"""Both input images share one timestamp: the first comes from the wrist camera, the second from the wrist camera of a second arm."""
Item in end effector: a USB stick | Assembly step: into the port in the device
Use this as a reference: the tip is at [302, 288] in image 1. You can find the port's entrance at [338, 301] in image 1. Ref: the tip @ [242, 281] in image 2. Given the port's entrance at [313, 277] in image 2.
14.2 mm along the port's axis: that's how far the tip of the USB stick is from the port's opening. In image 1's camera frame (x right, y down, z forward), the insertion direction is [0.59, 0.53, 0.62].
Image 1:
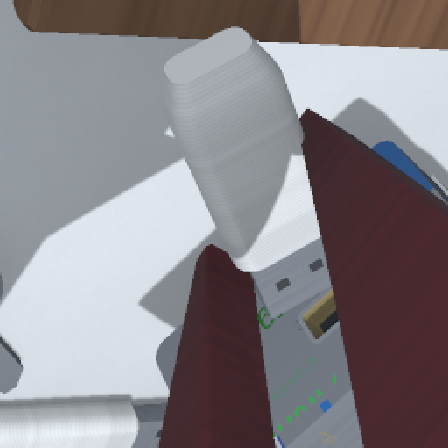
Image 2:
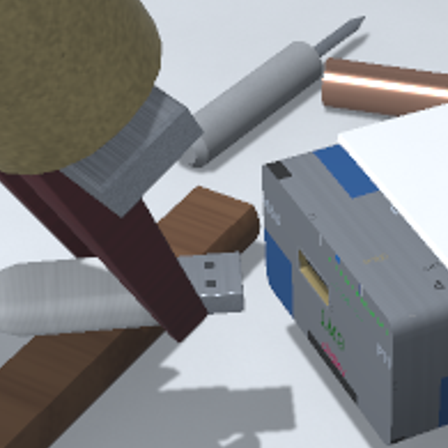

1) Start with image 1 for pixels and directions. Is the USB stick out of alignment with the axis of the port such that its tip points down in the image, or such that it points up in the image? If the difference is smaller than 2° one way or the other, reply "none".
Down
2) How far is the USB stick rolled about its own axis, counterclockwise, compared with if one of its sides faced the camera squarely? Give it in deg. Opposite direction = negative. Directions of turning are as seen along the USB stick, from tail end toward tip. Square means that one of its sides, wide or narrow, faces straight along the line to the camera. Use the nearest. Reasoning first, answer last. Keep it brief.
Across its tip, its midline runs from [265, 309] to [338, 267]
Square to the camera, that would run from [263, 304] to [341, 272]
So it's rolled about 9° counterclockwise
Answer: 9
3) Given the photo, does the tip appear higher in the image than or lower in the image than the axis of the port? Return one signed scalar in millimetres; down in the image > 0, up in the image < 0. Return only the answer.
1.5
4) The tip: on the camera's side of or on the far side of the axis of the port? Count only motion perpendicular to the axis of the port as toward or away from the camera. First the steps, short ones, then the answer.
Image 1: tip at [302, 288], port at [338, 301]
Image 2: tip at [242, 281], port at [313, 277]
Let g be the gap along the axis, d the offset away from image 1's camera, and s the offset downward in image 1
s ≈ 1.5 mm
In image 1 it looks 5.2 mm out along the axis: 0.6 g + 0.8 d - 0.01 s = 5.2
In image 2 it looks 12.4 mm out along the axis: 0.95 g + 0.13 d - 0.3 s = 12.4
Solving: g = 14.1 mm, d = -4.0 mm
Answer: Camera's side
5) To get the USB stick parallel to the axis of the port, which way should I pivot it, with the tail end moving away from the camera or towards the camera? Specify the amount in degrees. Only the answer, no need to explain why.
Away, 5°
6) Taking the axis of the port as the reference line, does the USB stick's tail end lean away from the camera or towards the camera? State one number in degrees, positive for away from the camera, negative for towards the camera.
-5
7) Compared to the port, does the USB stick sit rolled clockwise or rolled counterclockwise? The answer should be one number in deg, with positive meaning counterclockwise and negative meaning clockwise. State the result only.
0
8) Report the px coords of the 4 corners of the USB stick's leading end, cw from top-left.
[258, 298], [331, 257], [346, 278], [272, 320]
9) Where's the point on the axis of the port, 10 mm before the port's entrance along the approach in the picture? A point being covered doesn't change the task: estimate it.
[304, 277]
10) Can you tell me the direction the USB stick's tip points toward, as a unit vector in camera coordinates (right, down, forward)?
[0.30, 0.75, 0.59]
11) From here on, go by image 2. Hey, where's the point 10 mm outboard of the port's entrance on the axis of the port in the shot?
[264, 292]
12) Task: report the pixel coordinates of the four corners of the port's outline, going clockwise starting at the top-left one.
[298, 248], [328, 286], [328, 307], [299, 269]
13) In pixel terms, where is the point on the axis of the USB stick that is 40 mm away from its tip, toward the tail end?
[17, 299]
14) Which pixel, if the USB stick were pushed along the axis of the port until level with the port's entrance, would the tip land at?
[313, 259]
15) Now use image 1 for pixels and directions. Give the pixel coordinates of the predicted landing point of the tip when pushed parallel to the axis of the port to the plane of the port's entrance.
[351, 323]
